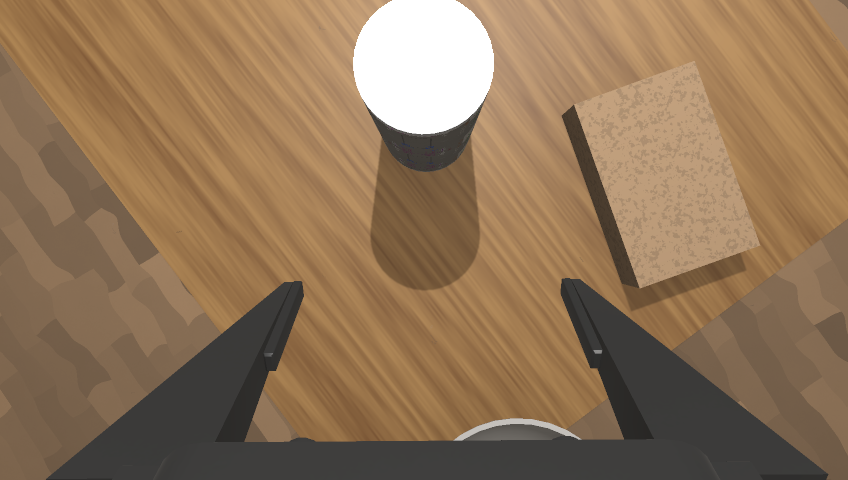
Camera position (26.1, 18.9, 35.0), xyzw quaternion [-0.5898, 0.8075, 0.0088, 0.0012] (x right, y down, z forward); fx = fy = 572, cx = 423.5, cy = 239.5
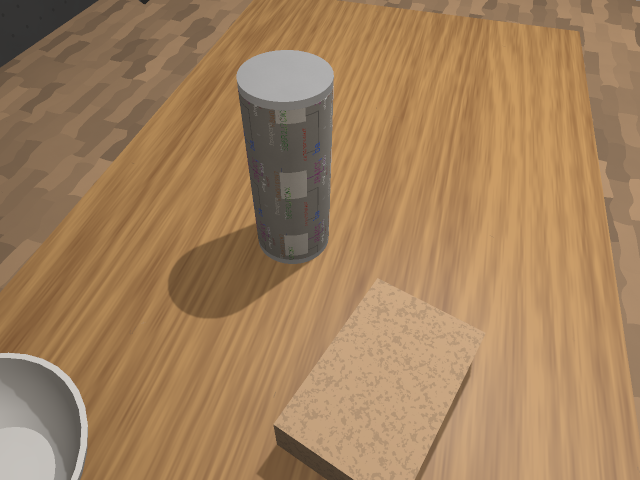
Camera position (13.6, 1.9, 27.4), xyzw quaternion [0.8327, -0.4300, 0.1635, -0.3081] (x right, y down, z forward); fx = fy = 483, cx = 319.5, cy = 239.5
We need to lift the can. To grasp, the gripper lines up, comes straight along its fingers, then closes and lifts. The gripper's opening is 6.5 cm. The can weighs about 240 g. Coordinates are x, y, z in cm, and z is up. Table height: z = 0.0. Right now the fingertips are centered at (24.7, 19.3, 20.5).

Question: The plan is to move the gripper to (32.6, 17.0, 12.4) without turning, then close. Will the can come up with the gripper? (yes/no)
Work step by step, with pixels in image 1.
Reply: Open fingertips: (343, 61) and (507, 59)
Their height above the table: 12.4 cm
Way in: clear.
The fingers overlap it by 1.3 cm from their tips.
Width at the pads: 5.2 cm
Once gripped, the pads press on it head-on.
Weight: about 240 g
Center of mass: (425, 103)
The pads can hold that.
Answer: yes

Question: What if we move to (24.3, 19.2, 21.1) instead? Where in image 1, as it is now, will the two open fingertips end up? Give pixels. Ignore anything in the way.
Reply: (307, 306) and (573, 303)

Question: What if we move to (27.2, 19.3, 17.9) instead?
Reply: (298, 201) and (515, 199)
